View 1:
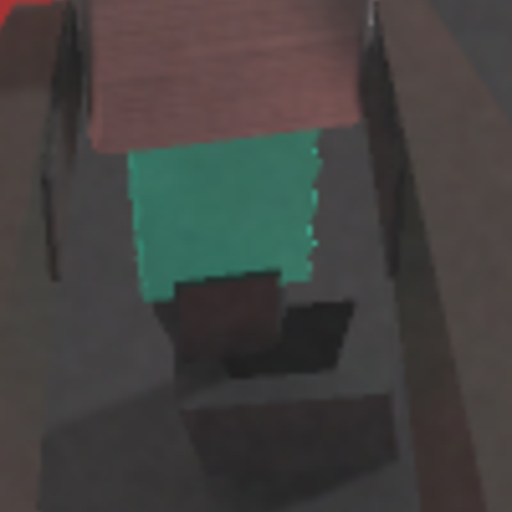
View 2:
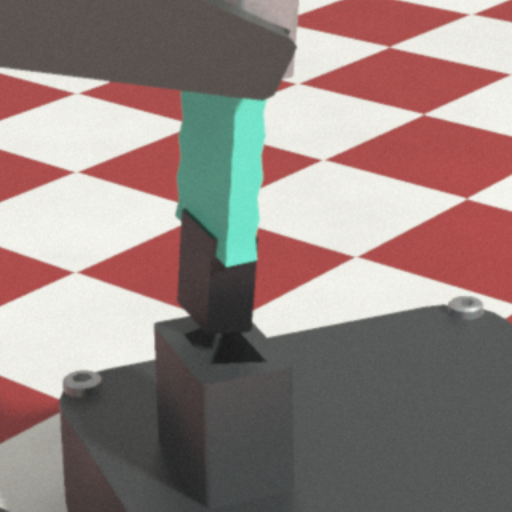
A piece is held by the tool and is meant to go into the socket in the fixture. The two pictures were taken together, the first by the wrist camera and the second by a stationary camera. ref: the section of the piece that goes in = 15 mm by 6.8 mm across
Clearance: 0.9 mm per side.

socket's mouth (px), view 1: (280, 340)
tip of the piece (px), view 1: (225, 331)
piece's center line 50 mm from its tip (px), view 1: (221, 59)
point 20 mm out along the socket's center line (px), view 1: (259, 257)
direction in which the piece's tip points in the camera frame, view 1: [-0.04, 0.61, 0.79]
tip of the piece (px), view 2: (210, 314)
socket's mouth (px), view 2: (221, 344)
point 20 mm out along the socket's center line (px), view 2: (217, 225)
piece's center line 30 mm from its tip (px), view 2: (220, 145)
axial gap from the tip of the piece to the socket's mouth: 2.5 mm
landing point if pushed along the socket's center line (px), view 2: (210, 328)
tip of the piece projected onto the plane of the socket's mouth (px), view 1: (228, 340)
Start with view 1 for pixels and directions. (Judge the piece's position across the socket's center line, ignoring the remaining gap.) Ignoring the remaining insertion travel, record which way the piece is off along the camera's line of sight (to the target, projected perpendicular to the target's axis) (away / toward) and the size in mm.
Away, 1.7 mm
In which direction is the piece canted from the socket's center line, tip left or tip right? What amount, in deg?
left, 8°
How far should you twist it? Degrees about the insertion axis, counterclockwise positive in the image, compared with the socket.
-7
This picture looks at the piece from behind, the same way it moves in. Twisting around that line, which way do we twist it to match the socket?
Clockwise.
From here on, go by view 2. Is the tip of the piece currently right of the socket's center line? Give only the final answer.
no
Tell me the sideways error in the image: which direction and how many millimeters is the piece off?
Left, 1.6 mm
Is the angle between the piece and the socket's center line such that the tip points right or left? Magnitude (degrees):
left, 4°
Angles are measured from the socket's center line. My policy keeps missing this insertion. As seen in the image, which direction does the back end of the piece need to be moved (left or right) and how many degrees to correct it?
Left, 4 degrees
